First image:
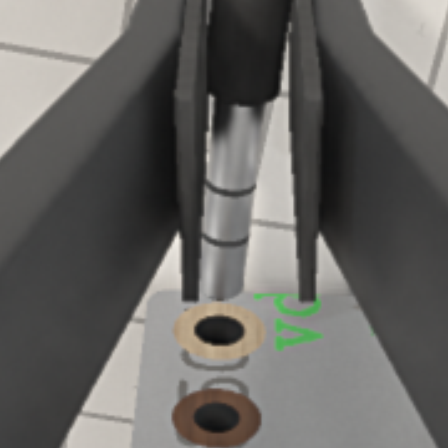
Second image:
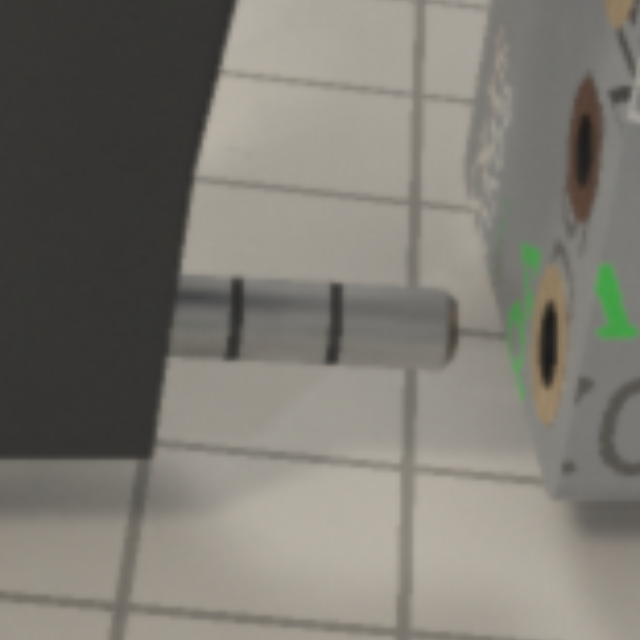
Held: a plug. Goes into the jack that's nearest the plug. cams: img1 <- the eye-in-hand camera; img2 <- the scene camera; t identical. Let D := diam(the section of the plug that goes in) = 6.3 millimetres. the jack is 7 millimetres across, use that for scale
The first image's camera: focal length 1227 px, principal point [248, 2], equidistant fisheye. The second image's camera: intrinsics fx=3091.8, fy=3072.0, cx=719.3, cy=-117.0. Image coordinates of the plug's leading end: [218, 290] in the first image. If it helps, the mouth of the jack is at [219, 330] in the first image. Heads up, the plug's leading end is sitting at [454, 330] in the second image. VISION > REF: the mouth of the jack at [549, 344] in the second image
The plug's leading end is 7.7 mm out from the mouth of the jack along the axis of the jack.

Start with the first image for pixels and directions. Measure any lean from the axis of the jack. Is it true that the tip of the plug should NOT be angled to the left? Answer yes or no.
yes
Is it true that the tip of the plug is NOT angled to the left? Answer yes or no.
no
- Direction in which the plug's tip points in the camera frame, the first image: [-0.10, 0.92, 0.38]
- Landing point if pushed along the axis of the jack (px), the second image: [552, 333]
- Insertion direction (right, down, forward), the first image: [-0.05, 0.92, 0.39]
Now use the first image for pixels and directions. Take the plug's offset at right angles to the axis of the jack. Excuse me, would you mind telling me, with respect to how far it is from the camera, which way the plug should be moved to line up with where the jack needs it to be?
Farther from the camera
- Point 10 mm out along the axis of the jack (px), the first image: [222, 271]
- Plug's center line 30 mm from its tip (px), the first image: [241, 87]
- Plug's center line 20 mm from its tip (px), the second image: [193, 316]
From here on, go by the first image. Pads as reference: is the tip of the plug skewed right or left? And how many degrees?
Left, 6°
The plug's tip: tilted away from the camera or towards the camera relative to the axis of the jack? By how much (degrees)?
Towards, 1°
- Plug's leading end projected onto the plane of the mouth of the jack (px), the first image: [216, 336]
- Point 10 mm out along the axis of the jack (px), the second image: [422, 340]
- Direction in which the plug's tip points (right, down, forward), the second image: [0.97, 0.08, 0.21]
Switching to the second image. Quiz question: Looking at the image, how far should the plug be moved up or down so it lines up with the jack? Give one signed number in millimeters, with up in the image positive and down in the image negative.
-0.9 mm
